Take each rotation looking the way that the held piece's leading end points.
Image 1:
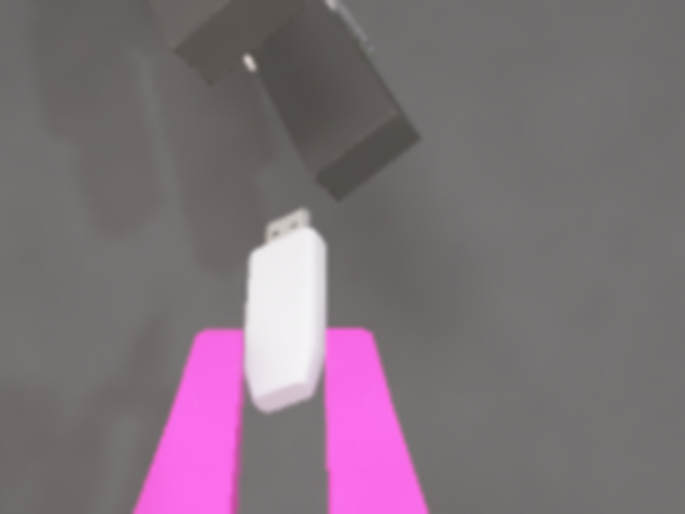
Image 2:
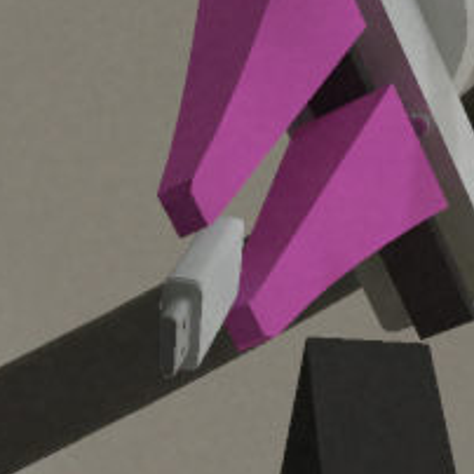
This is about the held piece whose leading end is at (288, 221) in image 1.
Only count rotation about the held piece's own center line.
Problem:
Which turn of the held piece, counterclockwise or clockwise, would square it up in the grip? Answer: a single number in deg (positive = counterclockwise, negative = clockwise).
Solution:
-31
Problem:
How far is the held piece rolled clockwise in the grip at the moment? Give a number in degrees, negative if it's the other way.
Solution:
-31
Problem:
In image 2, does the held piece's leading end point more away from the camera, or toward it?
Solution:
Toward
